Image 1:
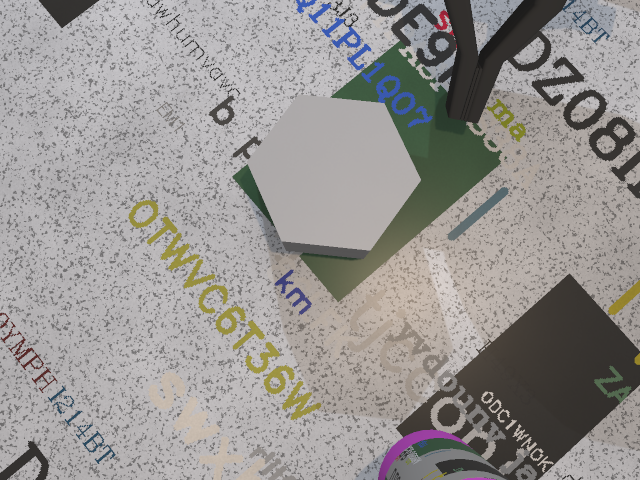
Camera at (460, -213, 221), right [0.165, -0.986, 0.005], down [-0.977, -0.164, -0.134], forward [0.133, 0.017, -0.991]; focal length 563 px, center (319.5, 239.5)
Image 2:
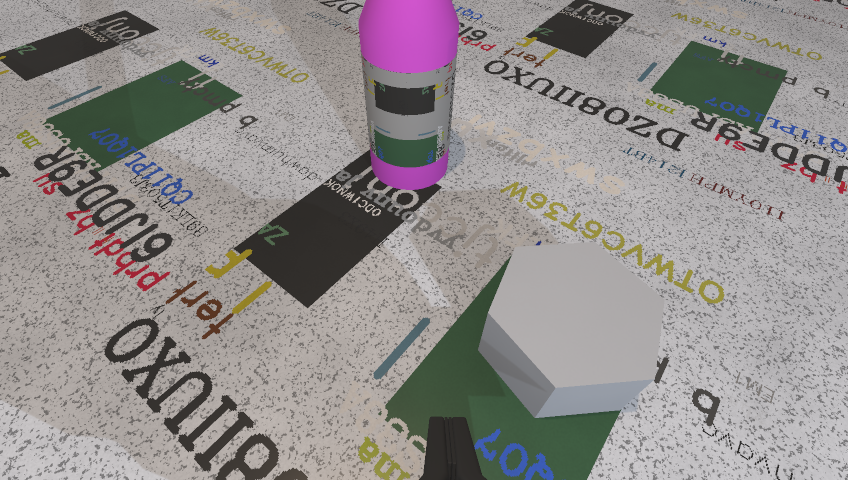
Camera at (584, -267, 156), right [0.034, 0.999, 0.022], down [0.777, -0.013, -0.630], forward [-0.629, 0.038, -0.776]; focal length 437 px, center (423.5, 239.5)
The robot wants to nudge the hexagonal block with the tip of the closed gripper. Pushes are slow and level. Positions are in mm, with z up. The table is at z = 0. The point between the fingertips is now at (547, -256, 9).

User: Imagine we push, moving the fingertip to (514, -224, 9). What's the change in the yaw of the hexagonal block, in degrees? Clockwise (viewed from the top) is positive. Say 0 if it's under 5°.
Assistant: 12
